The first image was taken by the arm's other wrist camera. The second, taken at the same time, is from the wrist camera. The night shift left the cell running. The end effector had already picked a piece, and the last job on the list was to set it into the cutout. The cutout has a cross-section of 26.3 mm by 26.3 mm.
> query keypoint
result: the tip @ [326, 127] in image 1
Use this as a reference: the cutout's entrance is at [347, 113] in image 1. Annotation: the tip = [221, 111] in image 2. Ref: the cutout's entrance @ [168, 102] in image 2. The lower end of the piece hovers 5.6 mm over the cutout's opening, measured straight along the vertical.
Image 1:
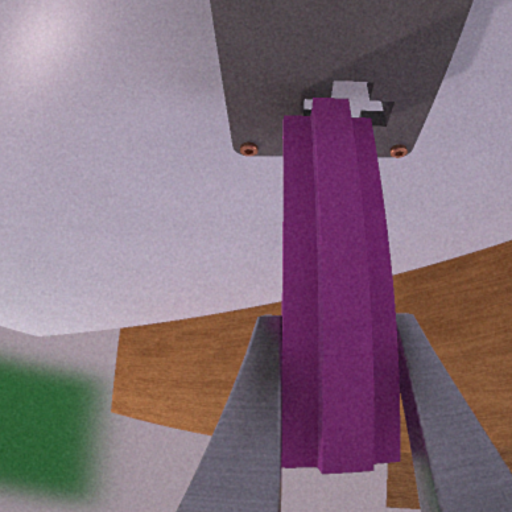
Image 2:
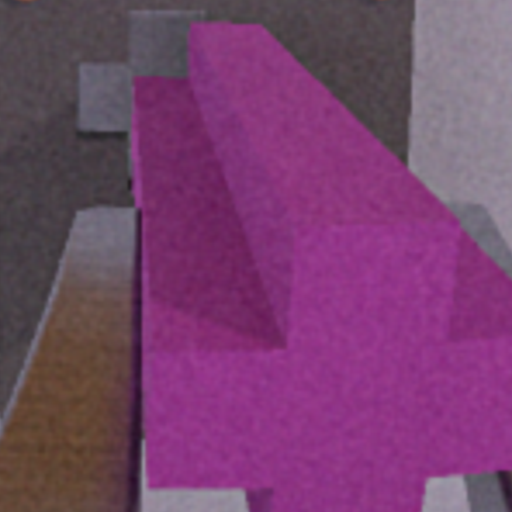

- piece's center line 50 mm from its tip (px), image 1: [336, 302]
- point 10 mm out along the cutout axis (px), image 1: [351, 140]
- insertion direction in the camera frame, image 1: [0.04, -0.87, 0.50]
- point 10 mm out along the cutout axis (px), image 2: [172, 117]
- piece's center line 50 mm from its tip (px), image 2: [274, 227]
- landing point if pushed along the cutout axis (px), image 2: [217, 102]
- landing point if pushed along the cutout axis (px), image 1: [324, 112]
